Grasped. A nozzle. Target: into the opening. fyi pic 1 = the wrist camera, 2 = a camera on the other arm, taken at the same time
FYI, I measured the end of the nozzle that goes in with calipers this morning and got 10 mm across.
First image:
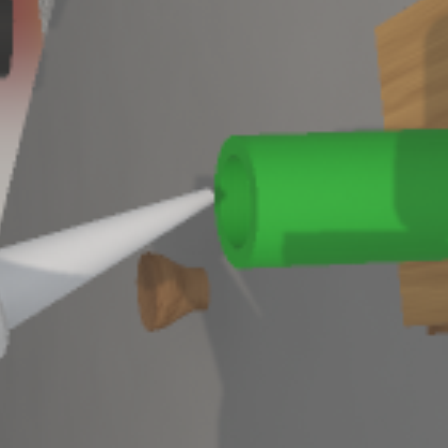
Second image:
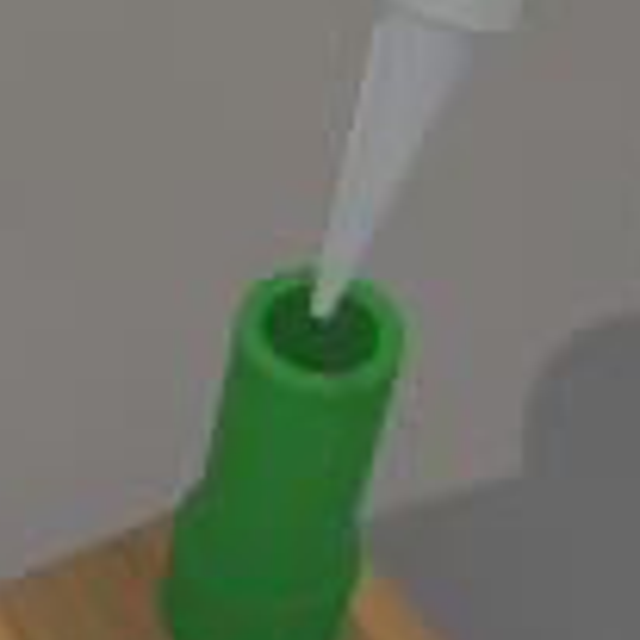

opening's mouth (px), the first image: (234, 202)
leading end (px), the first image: (210, 195)
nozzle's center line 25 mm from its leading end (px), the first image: (43, 269)
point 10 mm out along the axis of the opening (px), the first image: (158, 205)
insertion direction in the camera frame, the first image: [1.00, -0.04, 0.08]
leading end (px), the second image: (319, 313)
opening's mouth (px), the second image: (321, 329)
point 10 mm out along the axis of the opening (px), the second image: (337, 261)
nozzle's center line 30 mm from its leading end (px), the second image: (421, 42)
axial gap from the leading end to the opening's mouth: 3.1 mm
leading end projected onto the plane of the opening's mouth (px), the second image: (314, 334)
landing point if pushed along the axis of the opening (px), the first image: (233, 194)

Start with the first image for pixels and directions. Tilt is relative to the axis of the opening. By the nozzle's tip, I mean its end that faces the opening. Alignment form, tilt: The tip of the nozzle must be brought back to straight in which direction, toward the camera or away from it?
The tip must be brought back 13.7° toward the camera.

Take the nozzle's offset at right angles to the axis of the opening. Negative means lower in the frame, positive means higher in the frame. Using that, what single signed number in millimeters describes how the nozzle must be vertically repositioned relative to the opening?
-1.0 mm

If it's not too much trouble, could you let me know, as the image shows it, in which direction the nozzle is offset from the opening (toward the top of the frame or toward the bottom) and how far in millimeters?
Toward the top of the frame, 1.0 mm

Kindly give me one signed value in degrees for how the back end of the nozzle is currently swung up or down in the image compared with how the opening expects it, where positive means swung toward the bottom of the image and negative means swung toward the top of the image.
+19.4°

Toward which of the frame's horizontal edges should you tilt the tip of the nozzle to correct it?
Toward the bottom edge

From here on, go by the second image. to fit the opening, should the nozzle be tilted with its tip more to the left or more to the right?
right

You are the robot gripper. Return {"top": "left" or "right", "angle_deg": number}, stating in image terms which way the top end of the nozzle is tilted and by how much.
{"top": "right", "angle_deg": 6.8}
